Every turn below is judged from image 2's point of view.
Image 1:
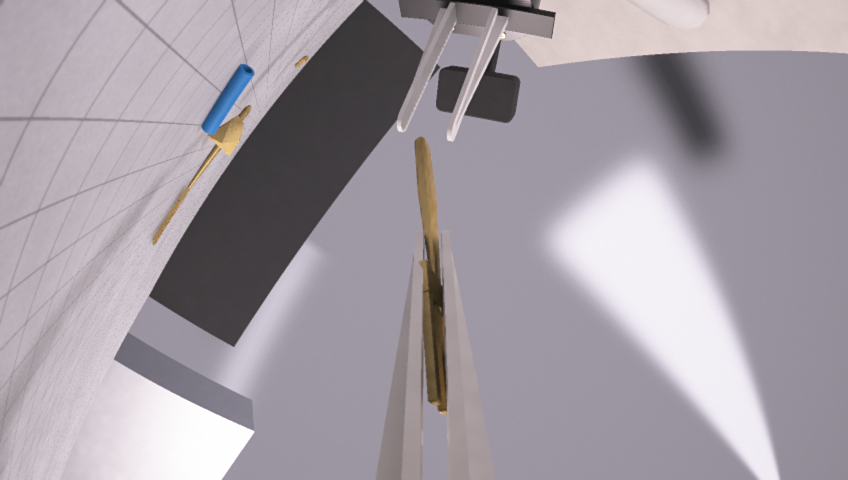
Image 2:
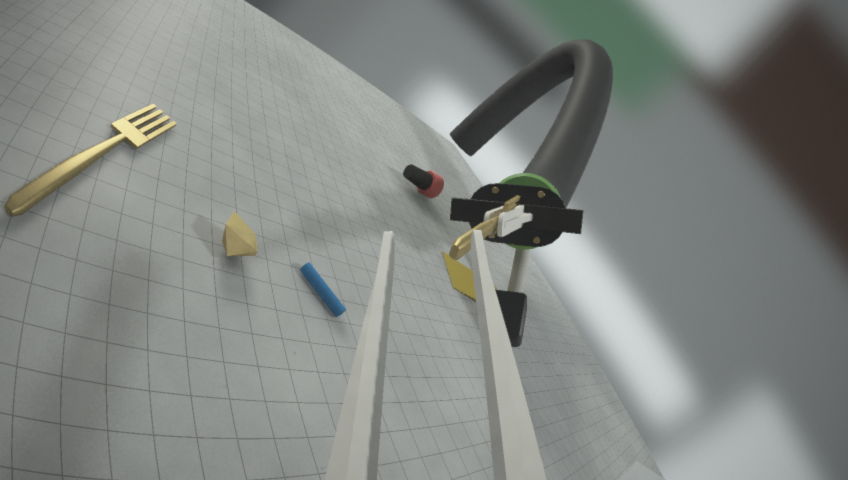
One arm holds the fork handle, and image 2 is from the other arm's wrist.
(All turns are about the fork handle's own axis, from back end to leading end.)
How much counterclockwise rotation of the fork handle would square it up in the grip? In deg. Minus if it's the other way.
21.1
